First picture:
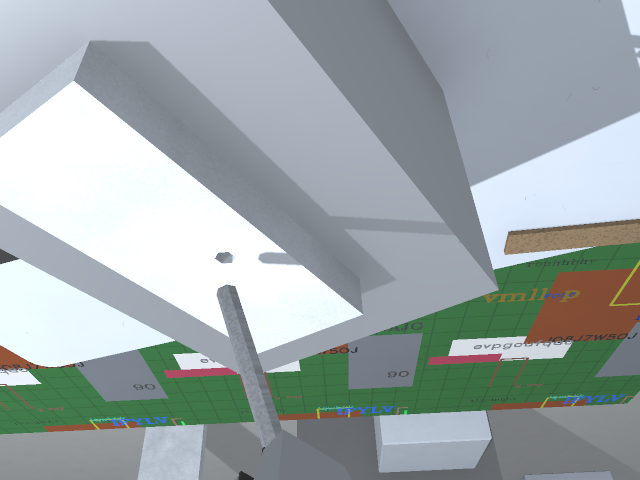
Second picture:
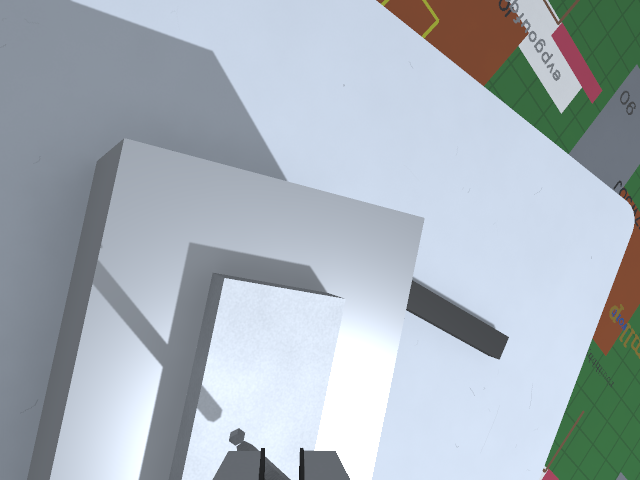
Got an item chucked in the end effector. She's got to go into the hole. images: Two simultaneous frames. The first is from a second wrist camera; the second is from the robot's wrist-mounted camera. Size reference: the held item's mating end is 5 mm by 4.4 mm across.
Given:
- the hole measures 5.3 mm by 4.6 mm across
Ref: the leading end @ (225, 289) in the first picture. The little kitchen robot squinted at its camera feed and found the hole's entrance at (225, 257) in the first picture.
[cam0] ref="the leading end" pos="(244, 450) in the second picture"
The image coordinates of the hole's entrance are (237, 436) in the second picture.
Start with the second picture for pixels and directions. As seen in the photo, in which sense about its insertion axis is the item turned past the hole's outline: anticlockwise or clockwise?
anticlockwise
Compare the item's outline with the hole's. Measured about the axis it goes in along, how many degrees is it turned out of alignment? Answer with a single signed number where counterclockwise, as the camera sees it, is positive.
+11 degrees
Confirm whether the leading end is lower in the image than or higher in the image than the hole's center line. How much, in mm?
0 mm
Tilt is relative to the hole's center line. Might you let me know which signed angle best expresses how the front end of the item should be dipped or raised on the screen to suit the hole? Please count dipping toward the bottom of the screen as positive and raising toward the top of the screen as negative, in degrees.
-16°
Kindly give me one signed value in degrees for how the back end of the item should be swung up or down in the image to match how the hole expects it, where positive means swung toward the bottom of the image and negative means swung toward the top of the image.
+16°
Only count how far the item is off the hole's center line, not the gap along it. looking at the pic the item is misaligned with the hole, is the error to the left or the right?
to the left
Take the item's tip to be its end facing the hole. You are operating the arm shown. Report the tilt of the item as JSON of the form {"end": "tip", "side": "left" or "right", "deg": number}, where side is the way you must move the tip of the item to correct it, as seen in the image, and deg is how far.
{"end": "tip", "side": "left", "deg": 9}
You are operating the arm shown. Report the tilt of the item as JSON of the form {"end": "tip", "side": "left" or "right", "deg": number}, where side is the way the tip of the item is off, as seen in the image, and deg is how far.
{"end": "tip", "side": "right", "deg": 9}
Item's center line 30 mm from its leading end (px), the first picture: (261, 404)
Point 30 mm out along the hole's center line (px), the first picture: (215, 366)
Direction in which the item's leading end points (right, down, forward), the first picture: [-0.35, -0.77, 0.53]
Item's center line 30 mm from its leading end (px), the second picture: (262, 469)
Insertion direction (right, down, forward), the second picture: [-0.43, -0.07, 0.90]
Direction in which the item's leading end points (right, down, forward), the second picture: [-0.26, 0.21, 0.94]
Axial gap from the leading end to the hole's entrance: 10 mm
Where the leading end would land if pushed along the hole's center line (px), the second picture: (233, 436)
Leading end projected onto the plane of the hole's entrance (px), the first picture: (228, 256)
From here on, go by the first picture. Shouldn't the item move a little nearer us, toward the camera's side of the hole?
No
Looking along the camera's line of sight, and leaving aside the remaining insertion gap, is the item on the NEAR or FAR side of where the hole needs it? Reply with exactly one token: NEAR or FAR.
NEAR
